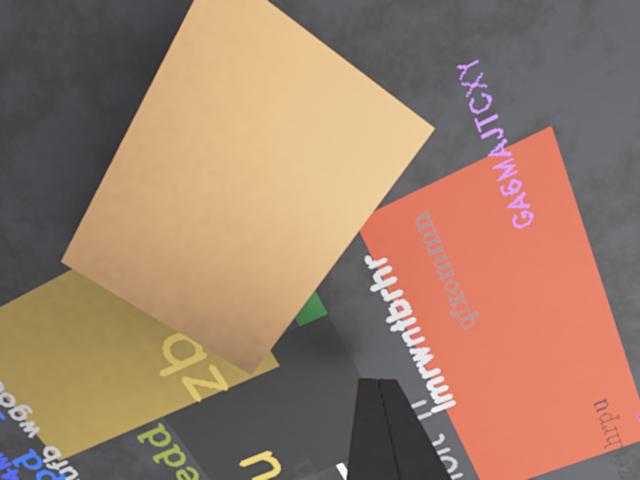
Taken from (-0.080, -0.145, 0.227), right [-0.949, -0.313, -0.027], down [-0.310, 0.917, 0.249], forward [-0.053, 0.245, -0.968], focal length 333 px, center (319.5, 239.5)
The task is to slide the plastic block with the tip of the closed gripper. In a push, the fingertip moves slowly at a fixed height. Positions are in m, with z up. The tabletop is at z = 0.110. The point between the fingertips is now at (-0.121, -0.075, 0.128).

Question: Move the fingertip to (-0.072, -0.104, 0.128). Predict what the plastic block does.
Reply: It slides, and turns clockwise by about 15° (seen from above).

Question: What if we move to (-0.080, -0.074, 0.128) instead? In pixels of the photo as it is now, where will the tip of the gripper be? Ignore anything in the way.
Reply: (261, 359)

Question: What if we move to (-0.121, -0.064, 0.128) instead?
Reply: (364, 415)

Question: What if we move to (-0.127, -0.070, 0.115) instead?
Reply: (381, 383)

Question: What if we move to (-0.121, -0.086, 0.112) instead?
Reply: (380, 340)
